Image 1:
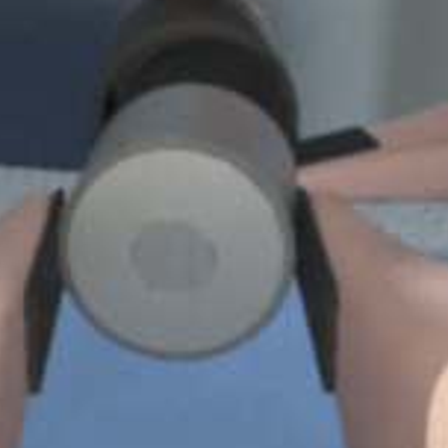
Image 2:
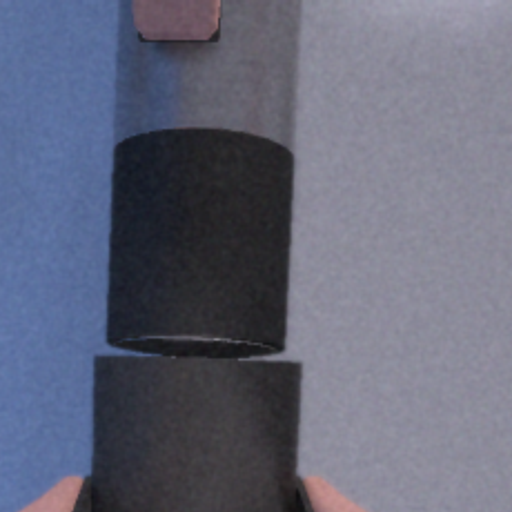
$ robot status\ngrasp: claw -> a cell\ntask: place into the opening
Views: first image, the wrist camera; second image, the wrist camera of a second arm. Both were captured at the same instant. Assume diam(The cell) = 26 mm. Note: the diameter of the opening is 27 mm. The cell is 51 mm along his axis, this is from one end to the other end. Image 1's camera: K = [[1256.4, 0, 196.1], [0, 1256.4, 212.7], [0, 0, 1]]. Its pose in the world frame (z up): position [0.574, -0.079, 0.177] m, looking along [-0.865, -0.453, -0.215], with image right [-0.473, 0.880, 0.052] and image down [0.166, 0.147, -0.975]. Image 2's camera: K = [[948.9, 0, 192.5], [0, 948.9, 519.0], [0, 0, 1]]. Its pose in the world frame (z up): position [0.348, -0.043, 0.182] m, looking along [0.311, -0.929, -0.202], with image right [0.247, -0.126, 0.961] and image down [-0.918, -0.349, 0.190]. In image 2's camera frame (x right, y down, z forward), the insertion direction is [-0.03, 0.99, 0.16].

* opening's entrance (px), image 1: (194, 123)
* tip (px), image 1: (209, 125)
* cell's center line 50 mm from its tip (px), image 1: (174, 254)
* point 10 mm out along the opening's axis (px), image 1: (195, 142)
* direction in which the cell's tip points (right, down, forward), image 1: [0.08, -0.34, 0.94]
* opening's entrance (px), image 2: (198, 358)
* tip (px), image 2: (195, 349)
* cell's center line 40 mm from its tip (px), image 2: (207, 64)
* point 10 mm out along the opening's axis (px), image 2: (200, 288)
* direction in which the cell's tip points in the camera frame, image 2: [-0.04, 1.00, 0.06]
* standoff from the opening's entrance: 1 mm
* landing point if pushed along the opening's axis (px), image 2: (195, 358)
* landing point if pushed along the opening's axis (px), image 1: (209, 123)
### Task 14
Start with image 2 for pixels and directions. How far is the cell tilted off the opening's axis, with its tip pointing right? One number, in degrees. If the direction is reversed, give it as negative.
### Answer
-0.5
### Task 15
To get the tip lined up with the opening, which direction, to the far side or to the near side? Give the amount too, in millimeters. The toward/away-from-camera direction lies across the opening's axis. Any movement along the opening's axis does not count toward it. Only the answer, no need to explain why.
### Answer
far side, 2 mm
